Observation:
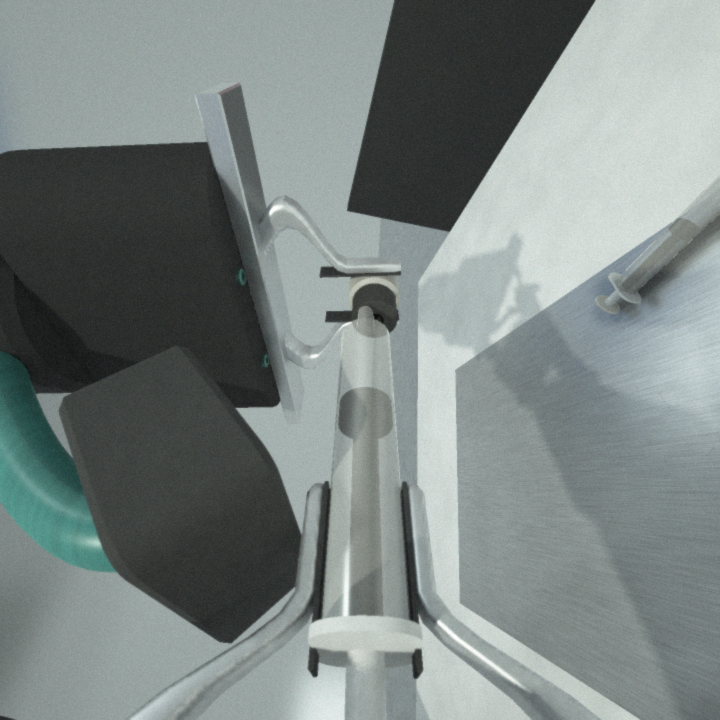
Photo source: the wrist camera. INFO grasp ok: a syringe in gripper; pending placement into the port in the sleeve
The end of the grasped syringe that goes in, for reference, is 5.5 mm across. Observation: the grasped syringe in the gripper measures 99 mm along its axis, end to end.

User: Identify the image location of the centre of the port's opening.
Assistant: (374, 320)
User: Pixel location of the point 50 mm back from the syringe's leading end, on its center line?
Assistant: (365, 448)
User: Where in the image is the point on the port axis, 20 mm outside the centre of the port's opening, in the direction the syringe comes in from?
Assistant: (375, 362)
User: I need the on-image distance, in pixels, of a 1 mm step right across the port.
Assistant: 3.1
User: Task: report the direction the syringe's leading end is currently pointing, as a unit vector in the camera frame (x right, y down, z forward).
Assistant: [0.01, -0.68, 0.73]
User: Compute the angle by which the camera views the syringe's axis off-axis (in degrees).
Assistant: 35.3°
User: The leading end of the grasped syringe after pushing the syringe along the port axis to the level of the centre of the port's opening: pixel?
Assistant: (365, 308)
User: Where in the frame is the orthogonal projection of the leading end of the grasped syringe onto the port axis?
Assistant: (374, 324)
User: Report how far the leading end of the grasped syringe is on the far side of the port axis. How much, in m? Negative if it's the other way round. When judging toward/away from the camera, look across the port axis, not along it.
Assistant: -0.005
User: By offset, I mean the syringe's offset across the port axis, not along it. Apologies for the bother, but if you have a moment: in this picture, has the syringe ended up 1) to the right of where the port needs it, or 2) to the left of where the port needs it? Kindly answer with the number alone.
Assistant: 2
